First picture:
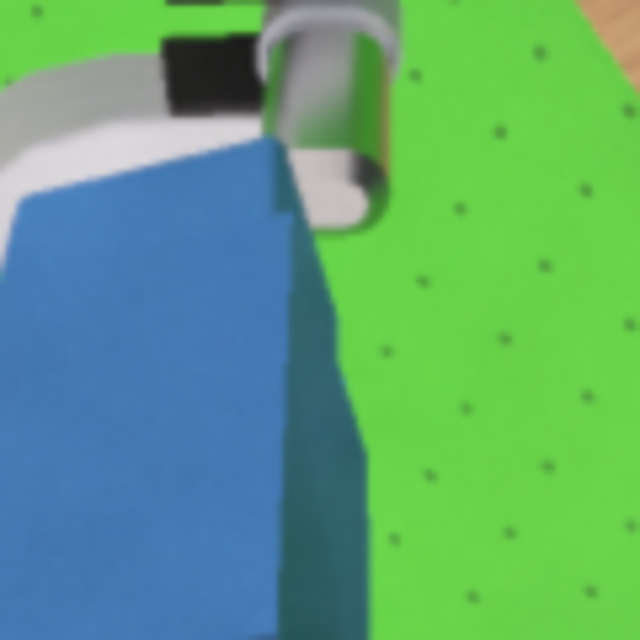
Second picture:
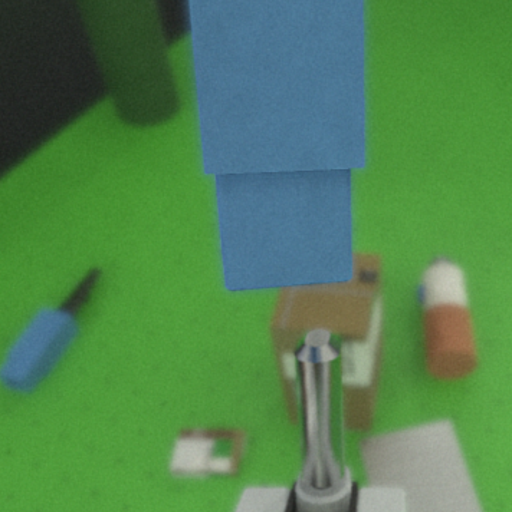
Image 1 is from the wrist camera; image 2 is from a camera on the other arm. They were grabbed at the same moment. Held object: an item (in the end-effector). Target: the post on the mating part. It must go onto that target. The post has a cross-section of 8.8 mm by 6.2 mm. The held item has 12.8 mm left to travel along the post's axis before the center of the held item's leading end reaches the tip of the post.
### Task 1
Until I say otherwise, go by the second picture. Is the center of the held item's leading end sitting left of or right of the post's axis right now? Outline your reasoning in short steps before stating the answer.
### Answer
Leading end at (282, 265), post at (317, 337)
Gap along the axis ≈ 12.8 mm
Pushed straight on, it lands at (288, 364)
Its miss has a component of 30.0 px left
Scale that way ≈ 7.93 px/mm
Offset = 30.0 / 7.93 = 3.8 mm
Answer: left
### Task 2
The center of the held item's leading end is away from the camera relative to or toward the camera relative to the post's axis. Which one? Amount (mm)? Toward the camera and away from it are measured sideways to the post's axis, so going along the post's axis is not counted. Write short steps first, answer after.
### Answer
The second picture: leading end at (282, 265), post at (317, 337)
The first picture: leading end at (179, 263), post at (321, 204)
Let g be the gap along the axis, d the offset away from the second picture's camera, and s the offset to the right in the second picture
s ≈ -3.8 mm
In the second picture it looks 8.5 mm out along the axis: 0.91 g + 0.42 d + 0.01 s = 8.5
In the first picture it looks -8.1 mm across the axis (right is positive): 0.98 d + 0.19 s = -8.1
Solving: g = 12.9 mm, d = -7.5 mm
Answer: toward, 7.5 mm
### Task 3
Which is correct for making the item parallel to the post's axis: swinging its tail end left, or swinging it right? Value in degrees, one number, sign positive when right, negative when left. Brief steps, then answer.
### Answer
Leading end at (282, 265)
20 mm back along its center line: (273, 84)
If it were straight, that would be at (271, 84)
The difference has a component of 1.2 px right
At about 9.68 px/mm, that's 1.2 / 9.68 = 0.1 mm
Its tail end leans asin(0.1 / 20) = 0° that way
Answer: 0
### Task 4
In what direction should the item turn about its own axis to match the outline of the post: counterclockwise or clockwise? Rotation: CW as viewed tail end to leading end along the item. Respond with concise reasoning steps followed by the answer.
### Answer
Across its leading end, its midline runs from (222, 269) to (340, 260)
Matched to the post, that would run from (224, 264) to (341, 265)
So it's rolled about 15° counterclockwise
Answer: clockwise
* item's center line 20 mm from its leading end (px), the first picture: (155, 455)
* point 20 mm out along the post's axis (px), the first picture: (313, 369)
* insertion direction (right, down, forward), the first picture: [0.00, -0.36, 0.93]
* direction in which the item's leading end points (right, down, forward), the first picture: [-0.02, -0.37, 0.93]
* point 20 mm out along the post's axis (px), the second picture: (311, 189)
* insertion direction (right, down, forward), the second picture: [0.00, 0.93, 0.36]
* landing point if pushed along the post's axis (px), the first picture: (195, 165)
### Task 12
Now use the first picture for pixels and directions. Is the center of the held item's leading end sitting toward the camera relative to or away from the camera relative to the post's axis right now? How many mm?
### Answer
toward, 1.8 mm
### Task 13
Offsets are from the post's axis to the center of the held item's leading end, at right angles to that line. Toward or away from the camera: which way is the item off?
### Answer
Toward the camera
